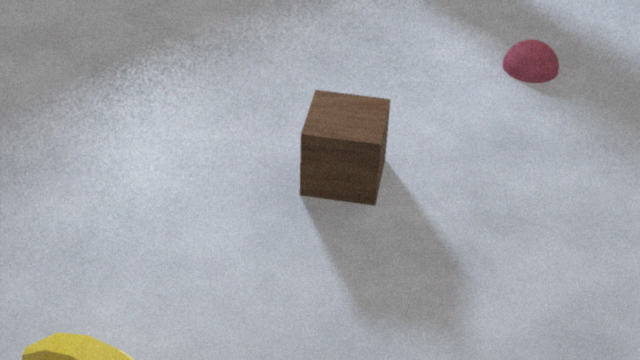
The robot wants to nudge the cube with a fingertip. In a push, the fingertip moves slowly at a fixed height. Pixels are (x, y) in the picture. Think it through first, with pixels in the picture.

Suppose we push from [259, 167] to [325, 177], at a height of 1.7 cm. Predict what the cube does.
Center of mass: [345, 147]
Looking along the push, its line passes 2.4 cm right of the center of mass.
Pushing on the right turns it counterclockwise.
Answer: It slides, and turns counterclockwise by about 20° (seen from above).
